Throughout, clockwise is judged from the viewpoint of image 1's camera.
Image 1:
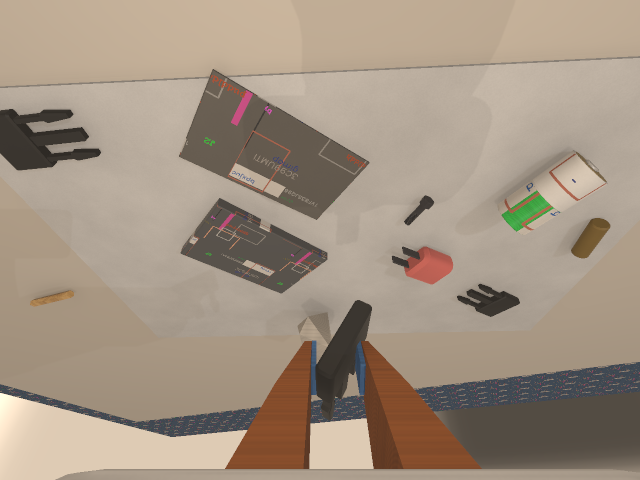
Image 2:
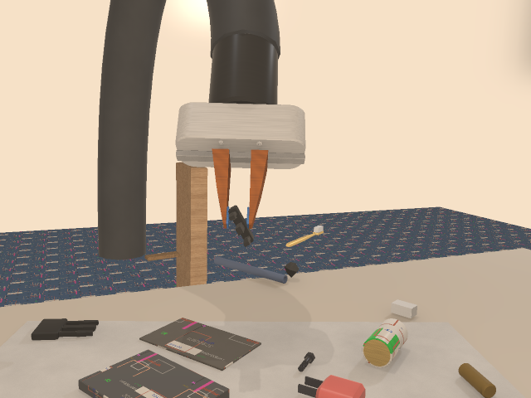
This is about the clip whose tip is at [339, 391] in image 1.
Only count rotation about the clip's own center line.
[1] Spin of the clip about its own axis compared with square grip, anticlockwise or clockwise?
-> clockwise
